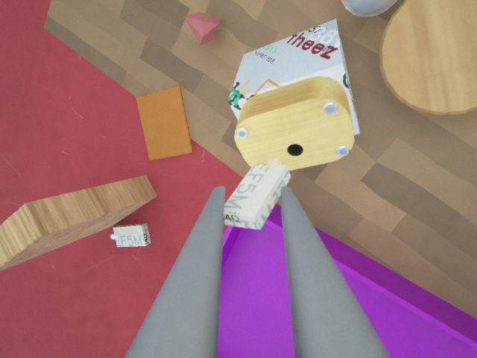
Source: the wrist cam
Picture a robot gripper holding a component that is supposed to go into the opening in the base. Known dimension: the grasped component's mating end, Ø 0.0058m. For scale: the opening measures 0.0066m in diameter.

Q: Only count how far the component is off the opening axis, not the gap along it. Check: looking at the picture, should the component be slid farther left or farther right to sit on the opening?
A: Farther right
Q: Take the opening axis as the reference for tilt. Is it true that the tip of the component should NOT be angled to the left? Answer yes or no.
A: no
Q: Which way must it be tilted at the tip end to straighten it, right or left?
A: left
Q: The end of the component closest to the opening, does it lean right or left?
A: It leans right.
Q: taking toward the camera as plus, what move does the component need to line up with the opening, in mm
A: -4.3 mm
